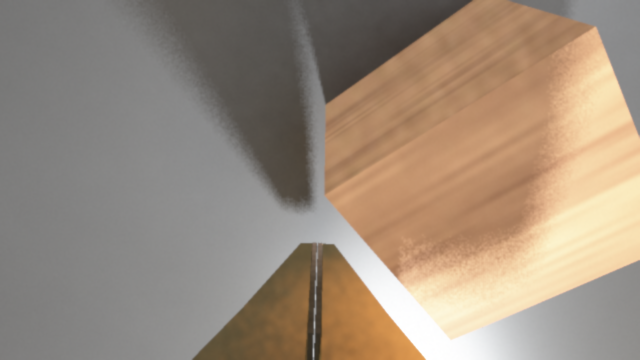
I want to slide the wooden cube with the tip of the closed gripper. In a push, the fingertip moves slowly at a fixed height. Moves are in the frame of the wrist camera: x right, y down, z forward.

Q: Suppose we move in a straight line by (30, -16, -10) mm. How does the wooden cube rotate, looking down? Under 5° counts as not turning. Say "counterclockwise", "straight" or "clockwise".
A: counterclockwise
